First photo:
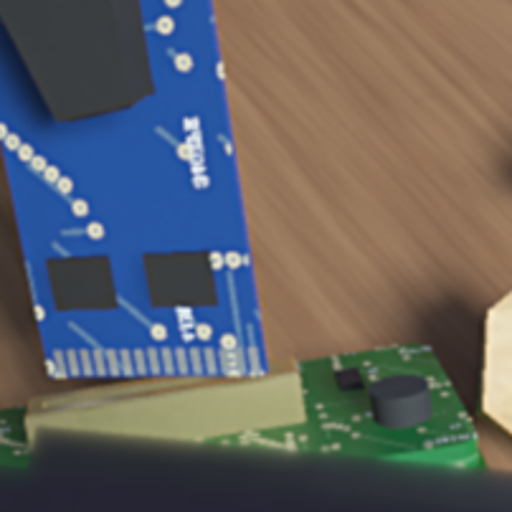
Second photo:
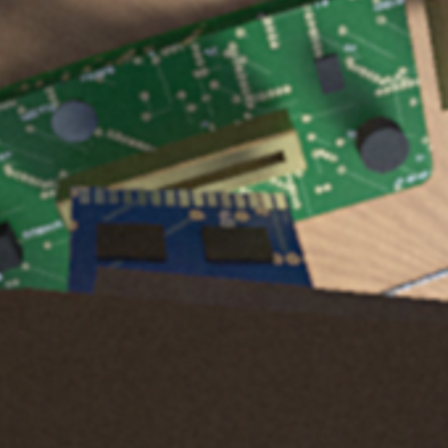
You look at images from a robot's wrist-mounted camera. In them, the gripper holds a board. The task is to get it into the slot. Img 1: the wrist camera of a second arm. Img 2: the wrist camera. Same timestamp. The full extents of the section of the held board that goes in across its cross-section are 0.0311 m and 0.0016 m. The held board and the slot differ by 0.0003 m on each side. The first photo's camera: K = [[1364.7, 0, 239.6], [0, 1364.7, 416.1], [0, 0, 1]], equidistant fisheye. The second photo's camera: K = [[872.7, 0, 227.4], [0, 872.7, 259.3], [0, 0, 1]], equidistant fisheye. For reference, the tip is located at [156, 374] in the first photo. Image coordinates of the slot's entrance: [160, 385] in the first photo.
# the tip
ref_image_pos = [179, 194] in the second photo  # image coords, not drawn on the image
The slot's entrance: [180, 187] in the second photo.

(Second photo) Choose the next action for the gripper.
Roll the board 23° counterclockwise, as seen from its tail end. Then guide it straight in.
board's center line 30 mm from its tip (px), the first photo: [116, 155]
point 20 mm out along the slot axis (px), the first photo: [134, 242]
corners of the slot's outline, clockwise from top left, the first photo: [44, 401], [277, 363], [279, 369], [42, 407]
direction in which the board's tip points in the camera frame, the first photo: [0.15, 0.91, 0.40]
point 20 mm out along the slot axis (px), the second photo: [193, 273]
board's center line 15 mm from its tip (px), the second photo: [188, 257]
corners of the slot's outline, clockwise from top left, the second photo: [76, 213], [283, 149], [287, 161], [81, 225]
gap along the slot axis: 1.6 mm
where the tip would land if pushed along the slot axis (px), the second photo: [178, 187]
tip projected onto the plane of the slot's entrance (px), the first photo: [158, 385]
